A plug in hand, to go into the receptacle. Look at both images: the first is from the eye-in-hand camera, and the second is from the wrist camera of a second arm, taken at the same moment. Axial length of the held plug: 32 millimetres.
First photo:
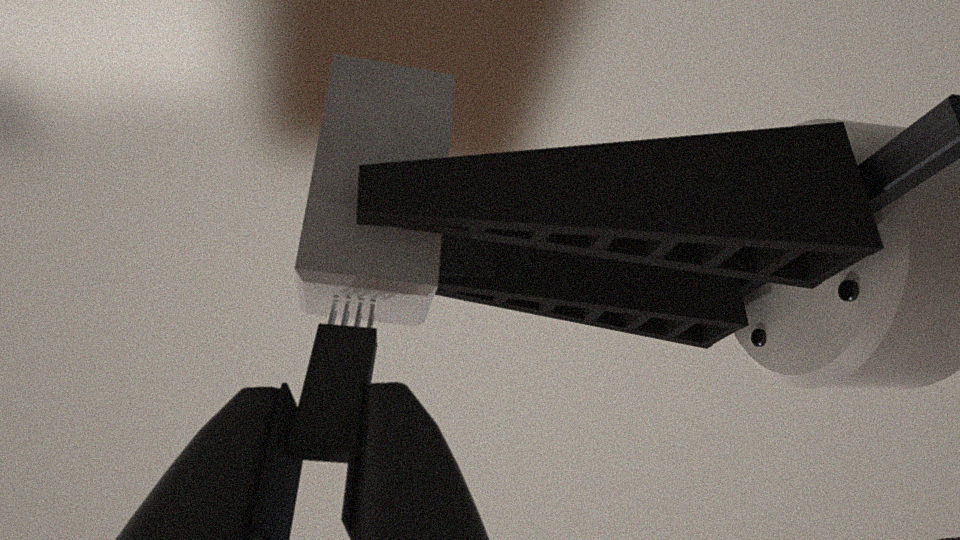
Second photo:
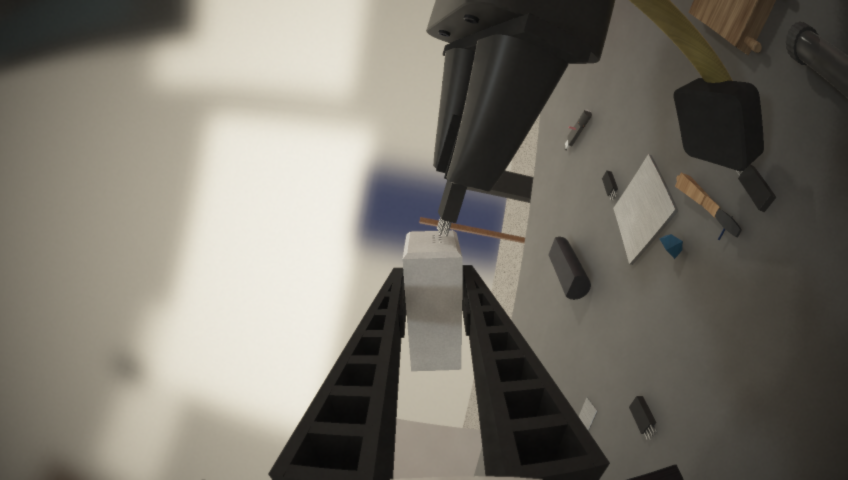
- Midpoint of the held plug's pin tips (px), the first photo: (353, 309)
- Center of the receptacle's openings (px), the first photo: (354, 300)
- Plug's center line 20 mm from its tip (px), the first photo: (336, 394)
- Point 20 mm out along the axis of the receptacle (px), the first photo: (341, 395)
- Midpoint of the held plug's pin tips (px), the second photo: (442, 232)
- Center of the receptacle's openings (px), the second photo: (437, 238)
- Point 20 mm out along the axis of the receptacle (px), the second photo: (435, 190)
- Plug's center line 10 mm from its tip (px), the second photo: (449, 209)
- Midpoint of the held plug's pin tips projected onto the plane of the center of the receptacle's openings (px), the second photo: (442, 238)
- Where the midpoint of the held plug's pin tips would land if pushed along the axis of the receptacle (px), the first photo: (355, 297)

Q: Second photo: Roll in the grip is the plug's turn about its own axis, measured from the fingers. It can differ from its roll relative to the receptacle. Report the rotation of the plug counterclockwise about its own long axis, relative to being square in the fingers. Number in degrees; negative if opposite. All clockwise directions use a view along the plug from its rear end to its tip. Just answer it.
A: -7.4

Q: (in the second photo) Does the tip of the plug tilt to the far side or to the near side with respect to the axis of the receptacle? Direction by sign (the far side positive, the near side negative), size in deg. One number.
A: -3.0

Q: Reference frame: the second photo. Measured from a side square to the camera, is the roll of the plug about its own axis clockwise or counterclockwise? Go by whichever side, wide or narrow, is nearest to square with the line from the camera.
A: Counterclockwise

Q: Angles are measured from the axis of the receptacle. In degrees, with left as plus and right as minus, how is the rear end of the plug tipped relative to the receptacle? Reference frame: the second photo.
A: -17.8°

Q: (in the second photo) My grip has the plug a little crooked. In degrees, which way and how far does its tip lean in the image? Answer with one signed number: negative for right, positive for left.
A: 17.8°

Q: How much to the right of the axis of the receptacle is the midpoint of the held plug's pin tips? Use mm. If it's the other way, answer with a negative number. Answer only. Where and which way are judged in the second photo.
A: 2.1

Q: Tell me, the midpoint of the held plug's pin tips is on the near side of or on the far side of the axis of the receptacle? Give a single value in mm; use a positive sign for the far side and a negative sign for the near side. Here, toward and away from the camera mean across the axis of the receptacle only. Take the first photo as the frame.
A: -2.1
